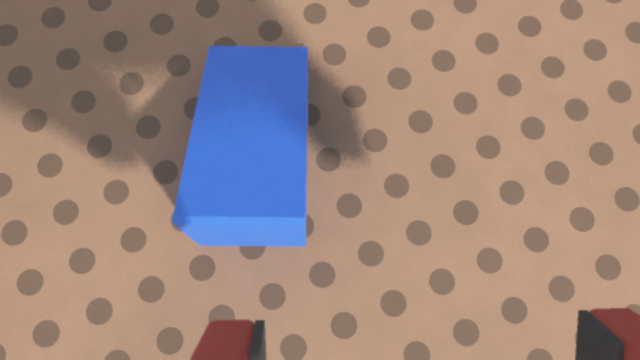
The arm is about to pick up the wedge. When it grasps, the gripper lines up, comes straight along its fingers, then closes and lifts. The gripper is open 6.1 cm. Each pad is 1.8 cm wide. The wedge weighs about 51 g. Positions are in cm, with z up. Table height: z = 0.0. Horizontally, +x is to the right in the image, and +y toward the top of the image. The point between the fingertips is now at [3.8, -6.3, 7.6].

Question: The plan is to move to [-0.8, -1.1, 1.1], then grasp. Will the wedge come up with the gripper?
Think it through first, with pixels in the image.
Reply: Open fingertips: [138, 183] and [329, 178]
Their height above the table: 1.1 cm
Way in: clear.
The fingers overlap it by 3.6 cm from their tips.
Width at the pads: 3.5 cm
Once gripped, the pads press on it head-on.
Weight: about 51 g
Center of mass: [251, 161]
The pads can hold that.
Answer: Yes.
